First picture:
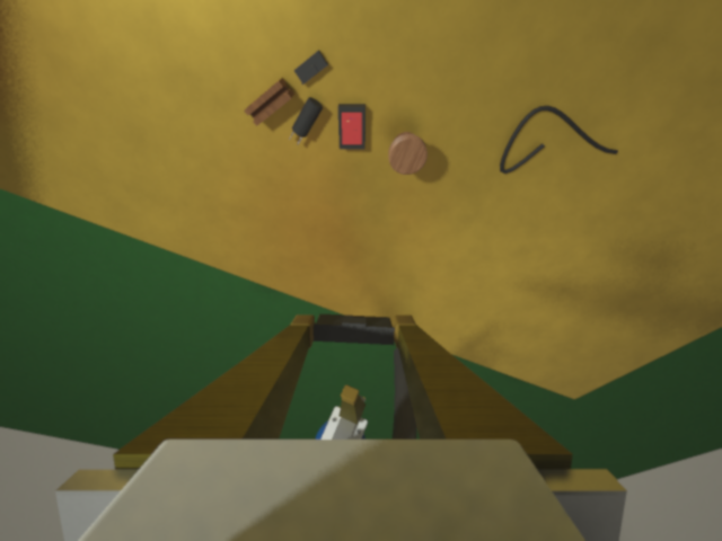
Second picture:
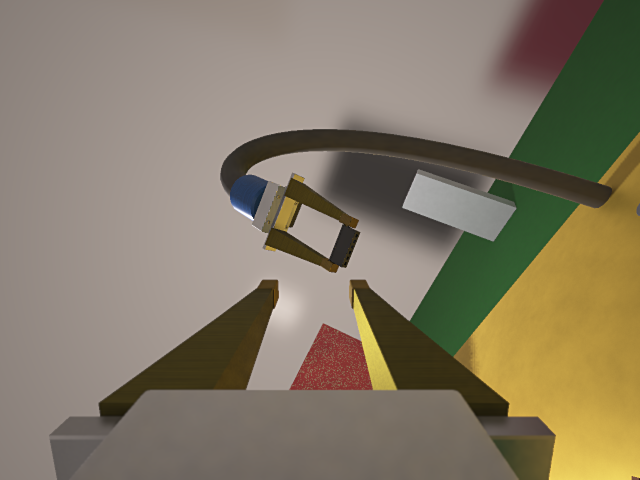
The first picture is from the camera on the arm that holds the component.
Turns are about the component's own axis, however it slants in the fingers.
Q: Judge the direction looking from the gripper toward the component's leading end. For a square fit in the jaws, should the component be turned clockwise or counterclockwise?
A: counterclockwise
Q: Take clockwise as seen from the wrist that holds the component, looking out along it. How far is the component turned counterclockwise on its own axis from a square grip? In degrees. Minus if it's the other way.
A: -3
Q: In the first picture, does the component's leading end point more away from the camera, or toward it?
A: away
